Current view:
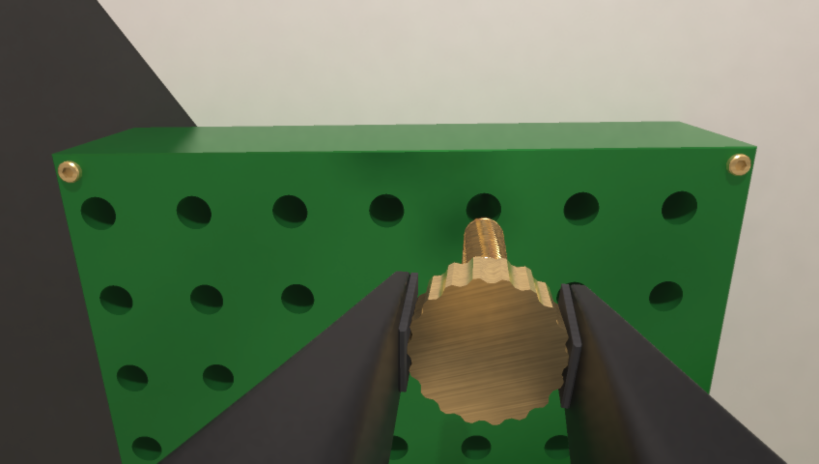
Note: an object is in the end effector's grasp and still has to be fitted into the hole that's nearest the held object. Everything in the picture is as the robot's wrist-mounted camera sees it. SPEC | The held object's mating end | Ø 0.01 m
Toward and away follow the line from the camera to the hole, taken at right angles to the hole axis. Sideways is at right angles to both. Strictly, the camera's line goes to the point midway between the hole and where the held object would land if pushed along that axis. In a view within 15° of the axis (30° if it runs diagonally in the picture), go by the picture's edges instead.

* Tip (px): (483, 236)
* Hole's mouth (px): (483, 210)
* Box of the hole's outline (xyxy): [466, 193, 501, 226]
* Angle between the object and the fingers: 12°
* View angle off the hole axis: 18°
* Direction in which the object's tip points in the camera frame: [0.12, -0.28, 0.95]
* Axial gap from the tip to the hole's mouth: 41.7 mm
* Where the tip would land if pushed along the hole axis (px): (468, 192)
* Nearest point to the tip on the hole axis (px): (502, 258)
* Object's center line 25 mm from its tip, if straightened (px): (497, 277)
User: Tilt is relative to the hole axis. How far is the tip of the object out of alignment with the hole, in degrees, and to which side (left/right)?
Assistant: 5 degrees, right
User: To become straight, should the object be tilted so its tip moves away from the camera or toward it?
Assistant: It should be tilted so its tip moves toward the camera.
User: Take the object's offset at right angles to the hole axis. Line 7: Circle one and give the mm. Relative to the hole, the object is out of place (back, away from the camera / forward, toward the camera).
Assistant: Forward, toward the camera, 7.3 mm
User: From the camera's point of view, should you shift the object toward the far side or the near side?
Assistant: The far side
